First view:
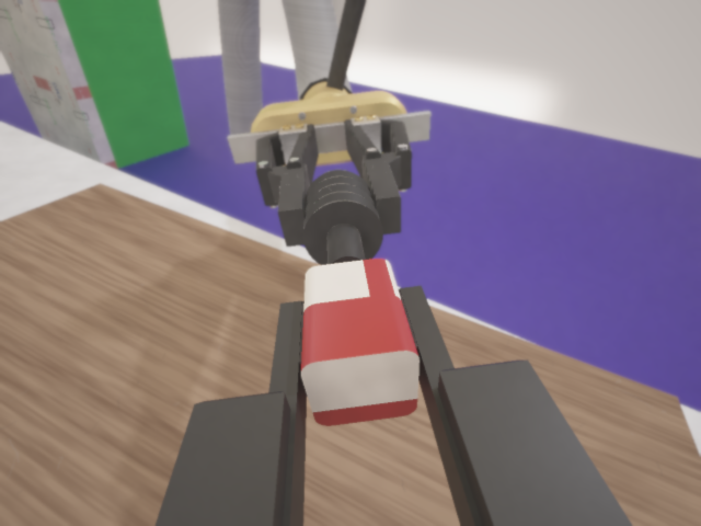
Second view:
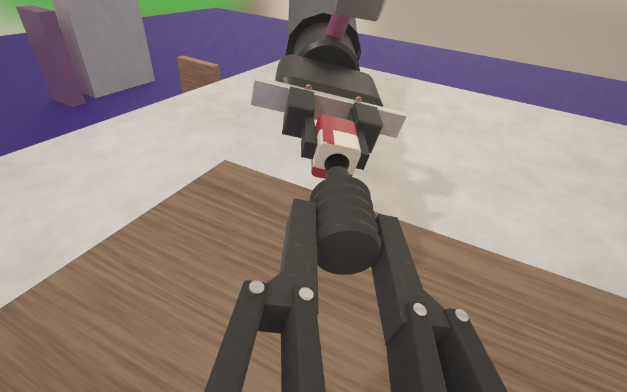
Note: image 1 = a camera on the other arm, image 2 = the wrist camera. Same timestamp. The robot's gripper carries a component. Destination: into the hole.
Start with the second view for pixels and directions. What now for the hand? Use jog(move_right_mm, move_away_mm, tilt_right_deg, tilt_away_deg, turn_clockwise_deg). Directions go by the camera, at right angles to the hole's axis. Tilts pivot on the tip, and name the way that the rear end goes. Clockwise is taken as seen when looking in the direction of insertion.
jog(0.4, 0.5, 0, 0, 0)
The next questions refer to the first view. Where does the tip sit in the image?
[347, 271]
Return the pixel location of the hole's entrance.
[348, 295]
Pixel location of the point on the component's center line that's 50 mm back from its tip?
[338, 200]
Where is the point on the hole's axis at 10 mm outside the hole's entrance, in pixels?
[346, 273]
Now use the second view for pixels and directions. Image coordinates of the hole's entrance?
[336, 164]
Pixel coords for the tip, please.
[337, 175]
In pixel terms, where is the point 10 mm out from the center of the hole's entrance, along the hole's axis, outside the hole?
[338, 175]
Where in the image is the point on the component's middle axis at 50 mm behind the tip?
[346, 250]
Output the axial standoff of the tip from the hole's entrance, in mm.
10.4 mm
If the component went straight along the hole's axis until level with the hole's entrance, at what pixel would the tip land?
[336, 163]
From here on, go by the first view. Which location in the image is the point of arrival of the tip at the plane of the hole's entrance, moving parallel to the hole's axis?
[350, 294]
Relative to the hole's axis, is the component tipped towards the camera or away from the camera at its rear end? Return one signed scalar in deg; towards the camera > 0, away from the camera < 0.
0.1
